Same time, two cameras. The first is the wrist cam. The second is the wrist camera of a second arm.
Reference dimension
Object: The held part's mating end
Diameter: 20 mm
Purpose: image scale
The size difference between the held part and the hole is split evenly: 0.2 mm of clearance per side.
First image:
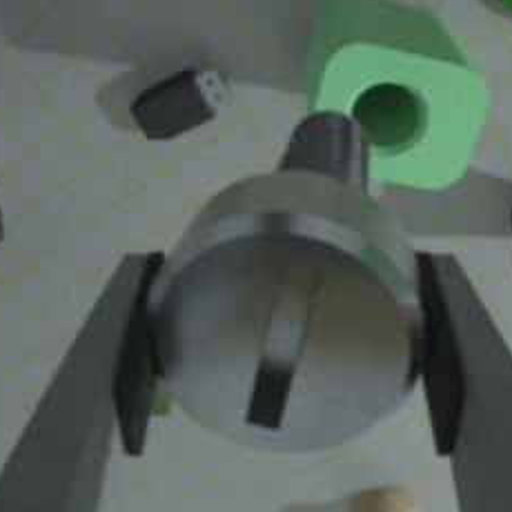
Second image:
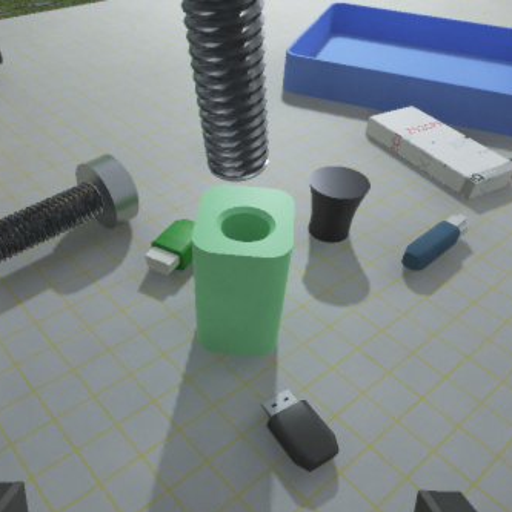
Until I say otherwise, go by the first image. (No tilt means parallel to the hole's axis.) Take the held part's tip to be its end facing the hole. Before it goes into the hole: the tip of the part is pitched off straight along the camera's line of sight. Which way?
Away from the lens
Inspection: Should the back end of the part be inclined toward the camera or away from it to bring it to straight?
The back end should be inclined 9.4° away from the camera.
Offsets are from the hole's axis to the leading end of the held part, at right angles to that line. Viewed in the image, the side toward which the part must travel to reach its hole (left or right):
Right
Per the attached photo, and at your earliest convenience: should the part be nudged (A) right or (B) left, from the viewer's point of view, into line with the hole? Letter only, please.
A
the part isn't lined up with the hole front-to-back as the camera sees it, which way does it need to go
back, away from the camera
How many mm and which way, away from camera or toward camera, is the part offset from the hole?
10 mm toward the camera.
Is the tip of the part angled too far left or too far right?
Too far right
